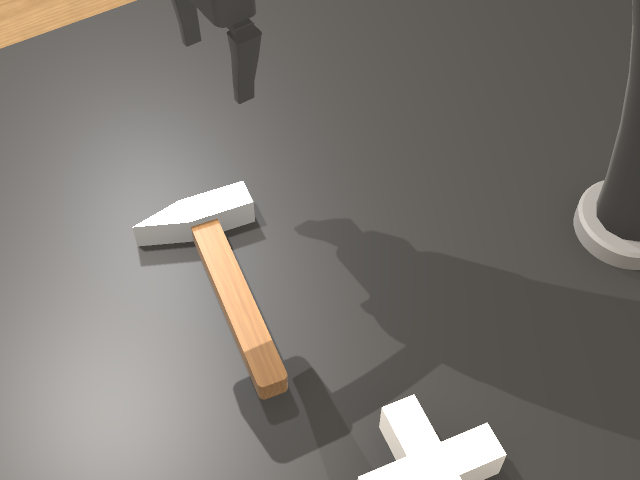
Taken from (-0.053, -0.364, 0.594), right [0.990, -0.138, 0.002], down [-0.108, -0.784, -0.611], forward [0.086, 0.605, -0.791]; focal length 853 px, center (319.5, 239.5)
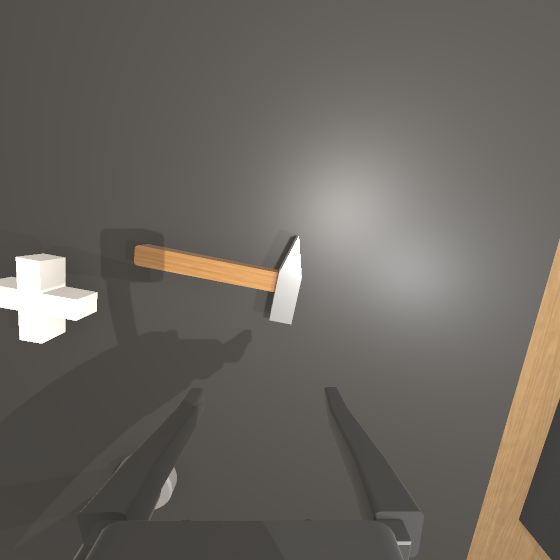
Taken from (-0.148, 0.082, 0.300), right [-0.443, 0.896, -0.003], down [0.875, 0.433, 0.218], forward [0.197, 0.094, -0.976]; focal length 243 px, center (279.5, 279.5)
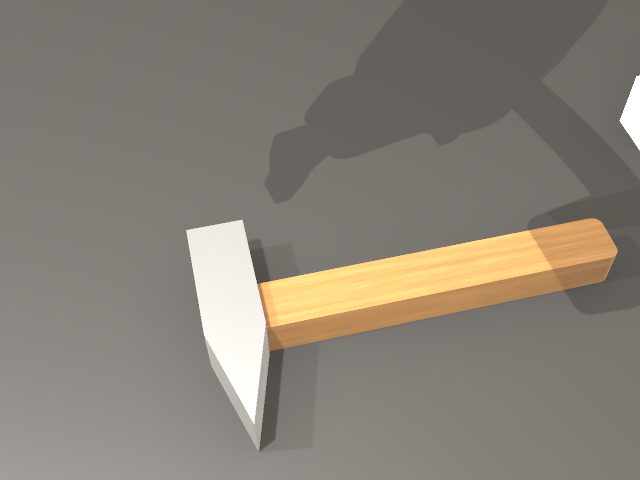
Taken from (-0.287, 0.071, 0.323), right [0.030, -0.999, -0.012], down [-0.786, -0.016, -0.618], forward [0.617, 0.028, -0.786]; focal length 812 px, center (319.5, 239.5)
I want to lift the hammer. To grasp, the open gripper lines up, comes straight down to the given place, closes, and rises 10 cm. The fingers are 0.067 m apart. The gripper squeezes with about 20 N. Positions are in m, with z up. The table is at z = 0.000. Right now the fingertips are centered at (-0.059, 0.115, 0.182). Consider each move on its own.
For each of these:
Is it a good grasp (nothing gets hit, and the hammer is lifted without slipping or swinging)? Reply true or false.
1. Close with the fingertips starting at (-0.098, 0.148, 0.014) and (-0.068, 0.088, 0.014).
false
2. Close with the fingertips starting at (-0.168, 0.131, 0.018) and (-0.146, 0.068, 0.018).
false
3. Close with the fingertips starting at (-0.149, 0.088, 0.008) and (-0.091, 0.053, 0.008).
false
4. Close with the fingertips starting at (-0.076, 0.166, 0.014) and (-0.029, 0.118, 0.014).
false
